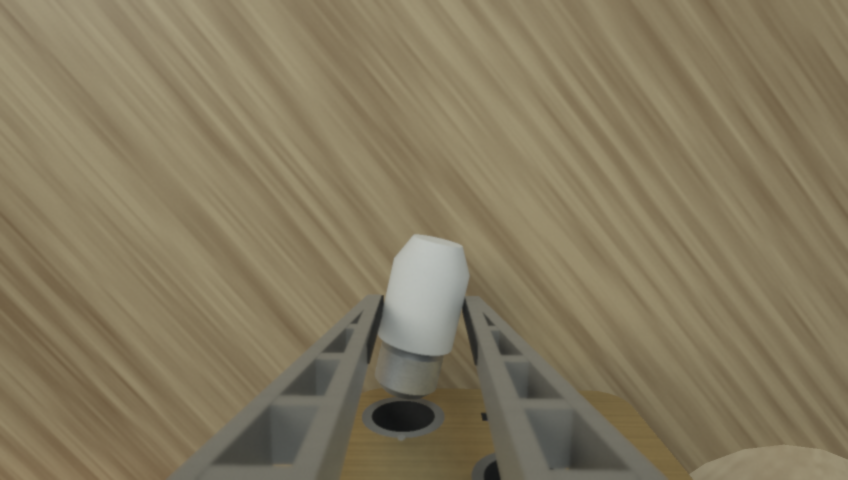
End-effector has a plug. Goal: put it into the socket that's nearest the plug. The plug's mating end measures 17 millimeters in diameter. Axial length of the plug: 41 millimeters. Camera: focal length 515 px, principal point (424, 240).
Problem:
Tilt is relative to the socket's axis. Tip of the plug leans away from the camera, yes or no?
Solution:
No
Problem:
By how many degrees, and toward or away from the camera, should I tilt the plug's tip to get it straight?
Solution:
2 degrees, away from the camera.
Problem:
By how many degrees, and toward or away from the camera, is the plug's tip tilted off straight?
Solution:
2 degrees, toward the camera.
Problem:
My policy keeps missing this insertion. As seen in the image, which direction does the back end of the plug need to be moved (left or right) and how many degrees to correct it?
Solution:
Left, 12 degrees
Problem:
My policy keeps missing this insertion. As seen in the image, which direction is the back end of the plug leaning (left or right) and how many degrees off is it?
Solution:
Right, 12 degrees
